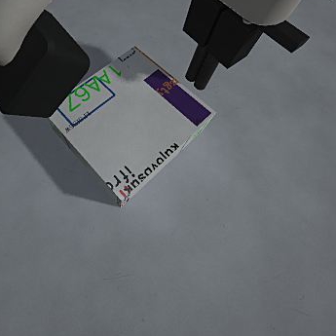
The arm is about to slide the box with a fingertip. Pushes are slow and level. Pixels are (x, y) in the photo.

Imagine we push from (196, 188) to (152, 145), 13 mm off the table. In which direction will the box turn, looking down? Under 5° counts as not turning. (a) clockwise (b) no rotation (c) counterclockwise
b
